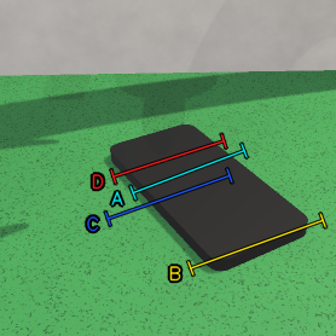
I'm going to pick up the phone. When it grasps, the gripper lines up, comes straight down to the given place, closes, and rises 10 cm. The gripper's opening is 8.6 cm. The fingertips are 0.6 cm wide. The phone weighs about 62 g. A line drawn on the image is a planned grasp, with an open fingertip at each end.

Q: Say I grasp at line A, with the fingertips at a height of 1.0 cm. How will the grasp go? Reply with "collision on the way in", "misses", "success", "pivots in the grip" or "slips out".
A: misses
